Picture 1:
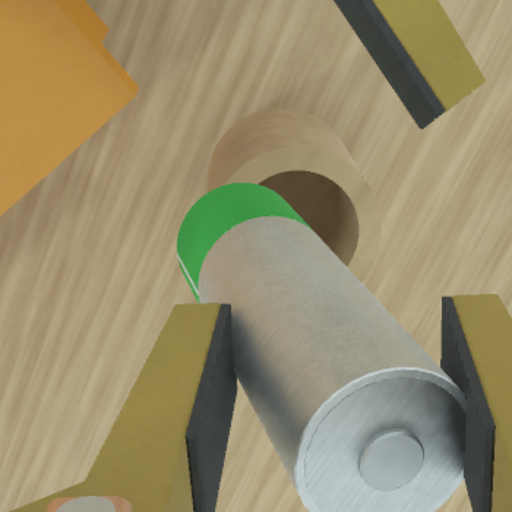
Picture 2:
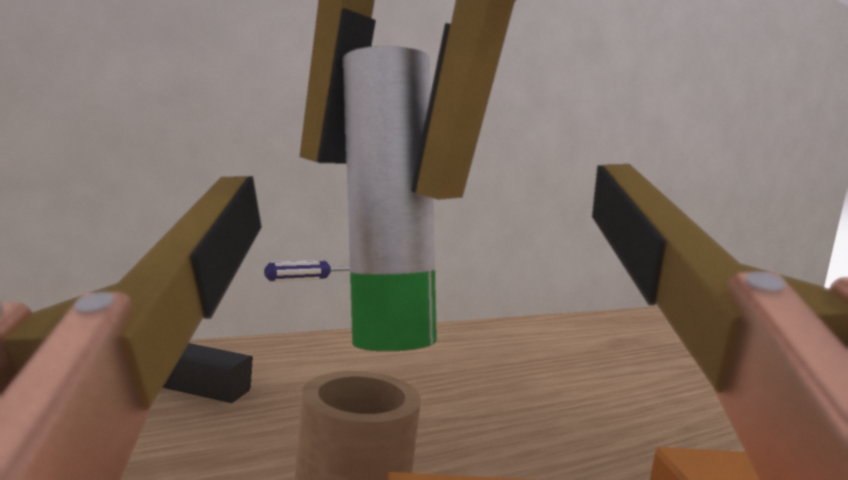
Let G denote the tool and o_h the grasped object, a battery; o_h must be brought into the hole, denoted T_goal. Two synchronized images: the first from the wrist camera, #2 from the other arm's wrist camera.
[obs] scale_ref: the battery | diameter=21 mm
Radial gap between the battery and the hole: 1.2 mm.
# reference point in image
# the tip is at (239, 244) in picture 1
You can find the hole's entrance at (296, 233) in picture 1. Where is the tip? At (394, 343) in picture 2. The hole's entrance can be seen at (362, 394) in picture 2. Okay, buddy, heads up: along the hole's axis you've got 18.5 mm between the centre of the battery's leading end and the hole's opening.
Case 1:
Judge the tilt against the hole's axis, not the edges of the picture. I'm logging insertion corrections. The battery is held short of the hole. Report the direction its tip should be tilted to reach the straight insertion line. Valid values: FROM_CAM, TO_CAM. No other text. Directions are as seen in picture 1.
FROM_CAM

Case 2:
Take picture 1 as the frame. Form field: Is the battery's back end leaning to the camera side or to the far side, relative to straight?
The back end leans 4° to the far side.

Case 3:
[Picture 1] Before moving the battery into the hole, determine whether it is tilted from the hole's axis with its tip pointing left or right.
Left

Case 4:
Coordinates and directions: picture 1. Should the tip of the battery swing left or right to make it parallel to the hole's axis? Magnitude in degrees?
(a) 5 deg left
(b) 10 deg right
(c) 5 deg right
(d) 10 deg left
b

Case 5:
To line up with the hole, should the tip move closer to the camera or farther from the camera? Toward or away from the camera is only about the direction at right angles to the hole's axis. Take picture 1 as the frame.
Farther

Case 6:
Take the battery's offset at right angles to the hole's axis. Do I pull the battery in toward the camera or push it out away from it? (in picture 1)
Push it out away from the camera, 6 mm.
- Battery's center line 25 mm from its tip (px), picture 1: (278, 300)
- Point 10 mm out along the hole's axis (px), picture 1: (302, 250)
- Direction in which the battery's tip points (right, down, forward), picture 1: [-0.31, -0.47, 0.83]
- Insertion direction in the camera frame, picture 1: [-0.13, -0.46, 0.88]
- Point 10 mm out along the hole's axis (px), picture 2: (365, 358)
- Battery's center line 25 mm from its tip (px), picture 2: (391, 242)
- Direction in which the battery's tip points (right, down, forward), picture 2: [0.03, 1.00, 0.03]
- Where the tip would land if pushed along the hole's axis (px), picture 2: (387, 412)
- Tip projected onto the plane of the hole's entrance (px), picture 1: (234, 213)

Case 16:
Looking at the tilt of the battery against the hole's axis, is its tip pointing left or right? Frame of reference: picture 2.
Right
